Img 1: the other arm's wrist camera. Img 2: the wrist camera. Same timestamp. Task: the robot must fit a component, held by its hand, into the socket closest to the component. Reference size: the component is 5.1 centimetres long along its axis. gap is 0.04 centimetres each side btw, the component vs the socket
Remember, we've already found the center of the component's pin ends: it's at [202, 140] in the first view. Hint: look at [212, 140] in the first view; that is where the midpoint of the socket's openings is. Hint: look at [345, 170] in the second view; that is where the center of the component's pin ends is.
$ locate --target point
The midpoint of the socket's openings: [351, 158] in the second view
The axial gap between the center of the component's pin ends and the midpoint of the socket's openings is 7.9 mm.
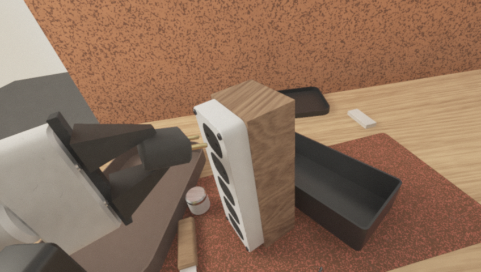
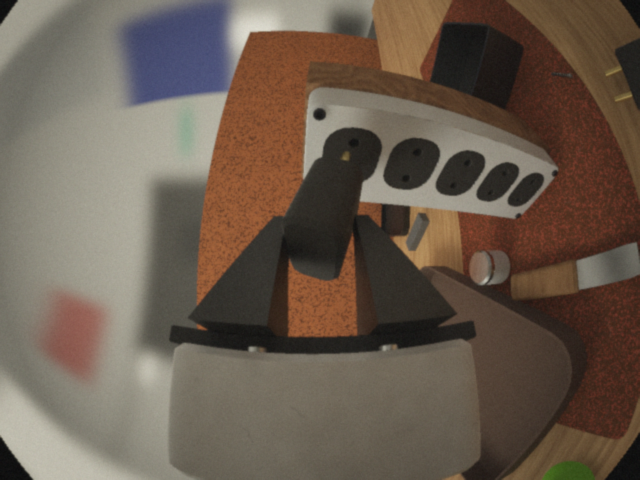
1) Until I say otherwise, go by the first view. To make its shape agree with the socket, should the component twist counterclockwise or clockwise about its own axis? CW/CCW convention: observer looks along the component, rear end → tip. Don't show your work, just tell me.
Clockwise
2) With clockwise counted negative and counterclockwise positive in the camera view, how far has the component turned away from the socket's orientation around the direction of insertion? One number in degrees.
+5.8°
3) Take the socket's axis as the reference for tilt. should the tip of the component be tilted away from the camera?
no
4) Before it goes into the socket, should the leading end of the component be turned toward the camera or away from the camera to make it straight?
toward
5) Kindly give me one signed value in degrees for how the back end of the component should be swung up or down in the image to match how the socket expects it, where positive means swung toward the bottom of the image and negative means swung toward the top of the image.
+14.7°
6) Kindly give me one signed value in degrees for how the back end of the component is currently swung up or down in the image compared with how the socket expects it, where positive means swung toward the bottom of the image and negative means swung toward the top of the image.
-14.7°
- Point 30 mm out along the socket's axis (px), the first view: [180, 155]
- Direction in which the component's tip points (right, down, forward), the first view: [0.86, -0.14, 0.50]
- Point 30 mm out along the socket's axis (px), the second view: [356, 201]
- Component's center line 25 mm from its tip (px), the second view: [331, 205]
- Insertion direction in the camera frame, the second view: [0.01, -0.82, 0.57]
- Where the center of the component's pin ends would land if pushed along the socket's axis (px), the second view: [344, 160]
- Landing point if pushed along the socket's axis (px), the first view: [210, 137]
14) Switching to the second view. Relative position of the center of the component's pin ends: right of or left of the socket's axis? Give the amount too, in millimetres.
3 mm left
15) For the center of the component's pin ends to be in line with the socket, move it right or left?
Right
